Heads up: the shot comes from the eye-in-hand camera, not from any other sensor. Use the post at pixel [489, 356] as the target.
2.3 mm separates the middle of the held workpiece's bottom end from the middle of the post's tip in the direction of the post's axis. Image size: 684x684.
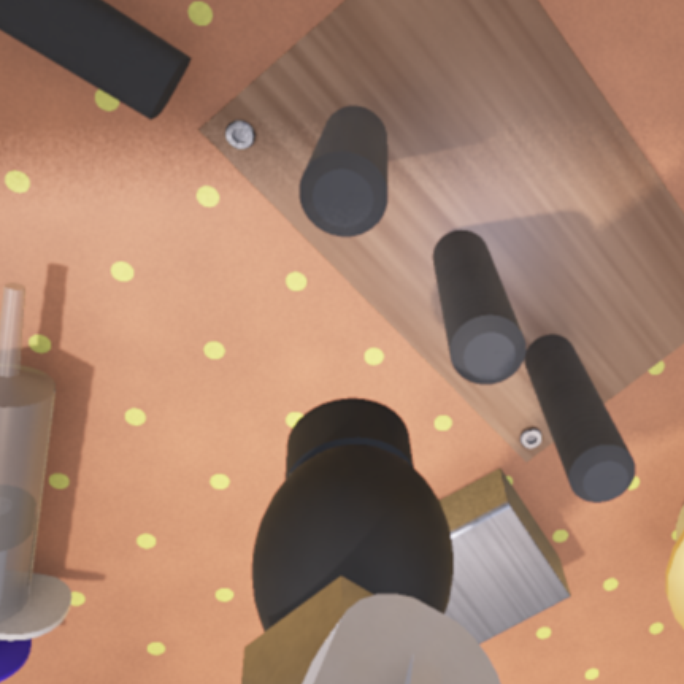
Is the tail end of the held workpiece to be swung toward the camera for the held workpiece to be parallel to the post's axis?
yes

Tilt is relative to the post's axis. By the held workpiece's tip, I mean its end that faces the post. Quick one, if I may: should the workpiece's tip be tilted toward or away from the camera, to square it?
Away

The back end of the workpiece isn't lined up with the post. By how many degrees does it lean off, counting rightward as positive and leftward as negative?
+3°

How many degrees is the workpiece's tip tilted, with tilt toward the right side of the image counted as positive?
-3°

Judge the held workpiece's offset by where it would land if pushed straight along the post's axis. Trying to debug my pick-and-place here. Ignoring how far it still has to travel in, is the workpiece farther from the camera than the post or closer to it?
Farther

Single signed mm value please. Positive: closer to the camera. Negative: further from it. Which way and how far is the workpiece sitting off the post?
-11.7

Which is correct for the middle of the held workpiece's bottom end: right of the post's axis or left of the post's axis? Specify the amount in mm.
left, 22.3 mm

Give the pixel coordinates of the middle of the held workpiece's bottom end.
(349, 444)

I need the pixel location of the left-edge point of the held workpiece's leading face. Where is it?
(287, 453)

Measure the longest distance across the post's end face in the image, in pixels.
52 px

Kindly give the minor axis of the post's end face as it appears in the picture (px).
46 px

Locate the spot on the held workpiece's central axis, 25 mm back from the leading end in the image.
(356, 574)

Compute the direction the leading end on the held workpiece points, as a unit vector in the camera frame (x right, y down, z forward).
[-0.23, -0.54, 0.81]

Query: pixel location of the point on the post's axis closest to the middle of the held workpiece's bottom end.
(491, 362)

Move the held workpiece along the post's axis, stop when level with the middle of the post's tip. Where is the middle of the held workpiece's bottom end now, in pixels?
(350, 436)

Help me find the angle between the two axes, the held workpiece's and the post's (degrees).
10 degrees
